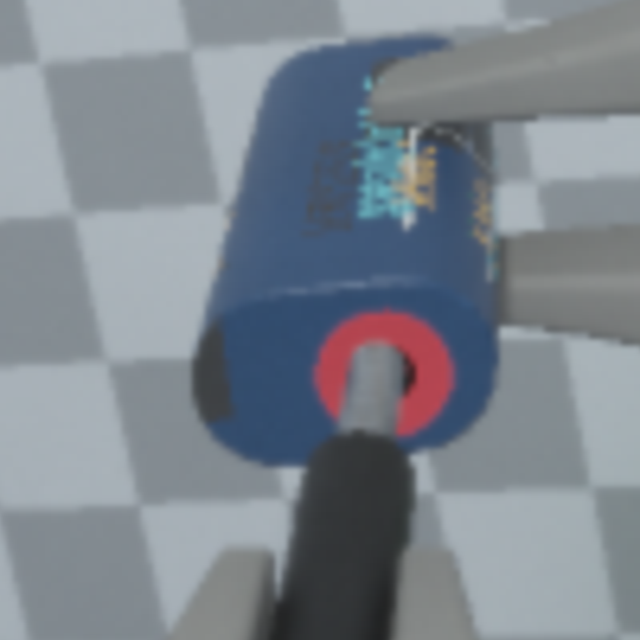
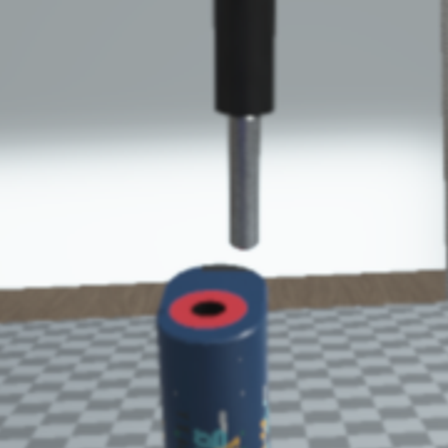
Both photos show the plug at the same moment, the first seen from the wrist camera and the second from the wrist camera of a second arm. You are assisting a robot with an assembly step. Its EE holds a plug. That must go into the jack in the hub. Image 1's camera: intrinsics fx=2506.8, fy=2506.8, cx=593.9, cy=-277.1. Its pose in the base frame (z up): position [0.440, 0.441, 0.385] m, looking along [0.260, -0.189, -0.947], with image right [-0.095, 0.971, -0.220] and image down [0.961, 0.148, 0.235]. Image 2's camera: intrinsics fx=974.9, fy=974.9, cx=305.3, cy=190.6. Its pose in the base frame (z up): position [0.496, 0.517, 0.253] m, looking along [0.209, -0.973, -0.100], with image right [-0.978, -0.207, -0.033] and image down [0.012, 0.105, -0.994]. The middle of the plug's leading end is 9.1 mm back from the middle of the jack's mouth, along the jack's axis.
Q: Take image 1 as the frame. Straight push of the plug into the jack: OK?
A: No. Shift the plug 0.6 mm right and 4.8 mm away from the camera. Then push it straight in.
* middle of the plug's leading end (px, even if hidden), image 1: (377, 366)
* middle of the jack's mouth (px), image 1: (384, 374)
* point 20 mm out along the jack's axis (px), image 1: (373, 507)
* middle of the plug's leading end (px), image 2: (244, 246)
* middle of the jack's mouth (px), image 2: (208, 309)
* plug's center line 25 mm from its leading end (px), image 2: (244, 51)
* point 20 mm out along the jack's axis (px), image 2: (202, 164)
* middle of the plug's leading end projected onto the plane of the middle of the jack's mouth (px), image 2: (245, 310)
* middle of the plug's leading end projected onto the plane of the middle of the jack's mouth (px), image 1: (381, 312)
